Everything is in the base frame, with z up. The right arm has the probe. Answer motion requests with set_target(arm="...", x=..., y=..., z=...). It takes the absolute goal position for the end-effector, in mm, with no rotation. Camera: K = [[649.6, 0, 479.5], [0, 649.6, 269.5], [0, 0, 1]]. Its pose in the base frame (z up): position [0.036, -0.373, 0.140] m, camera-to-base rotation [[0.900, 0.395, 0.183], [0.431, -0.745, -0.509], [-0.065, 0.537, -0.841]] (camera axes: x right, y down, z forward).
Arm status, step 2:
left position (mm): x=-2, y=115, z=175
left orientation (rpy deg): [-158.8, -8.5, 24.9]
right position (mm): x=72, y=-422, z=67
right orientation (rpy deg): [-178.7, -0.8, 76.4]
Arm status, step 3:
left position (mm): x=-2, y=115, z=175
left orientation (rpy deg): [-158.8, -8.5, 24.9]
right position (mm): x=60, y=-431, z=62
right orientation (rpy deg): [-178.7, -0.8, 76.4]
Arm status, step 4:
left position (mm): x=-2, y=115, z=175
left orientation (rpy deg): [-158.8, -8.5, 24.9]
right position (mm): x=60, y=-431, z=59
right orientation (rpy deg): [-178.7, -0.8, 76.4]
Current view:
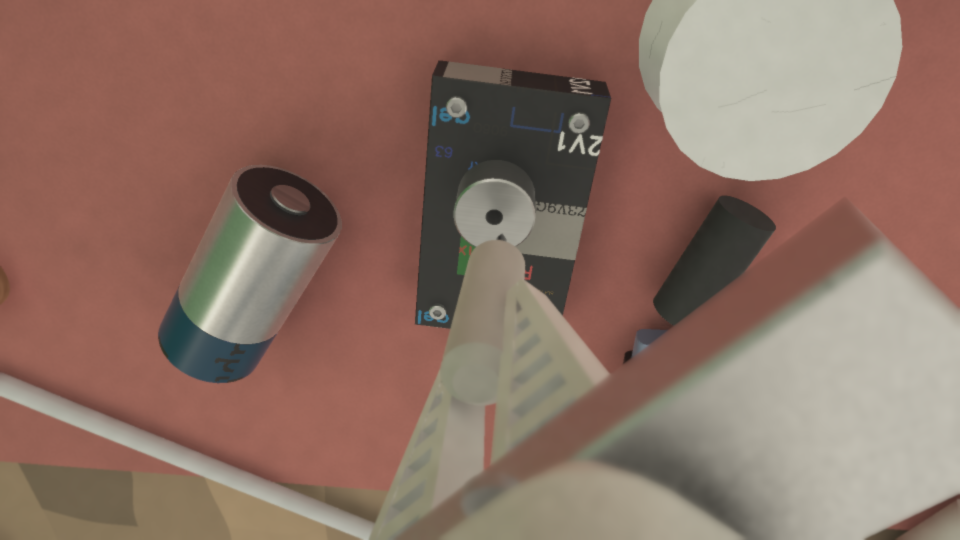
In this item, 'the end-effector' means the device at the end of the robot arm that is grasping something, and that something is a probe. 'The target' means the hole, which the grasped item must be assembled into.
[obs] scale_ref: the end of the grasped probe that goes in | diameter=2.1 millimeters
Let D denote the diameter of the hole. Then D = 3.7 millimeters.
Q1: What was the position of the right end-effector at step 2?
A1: x=72, y=-422, z=67
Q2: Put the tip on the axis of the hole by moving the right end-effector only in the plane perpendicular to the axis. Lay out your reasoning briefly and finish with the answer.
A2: Now at x=60, y=-431, z=59
Move by x=-2, y=1, z=0
x: 60 - 2 = 58
y: -431 + 1 = -430
z: 59 + 0 = 59
Answer: set_target(arm="right", x=58, y=-430, z=59)
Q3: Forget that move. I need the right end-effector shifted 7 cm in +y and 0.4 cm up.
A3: set_target(arm="right", x=60, y=-361, z=63)
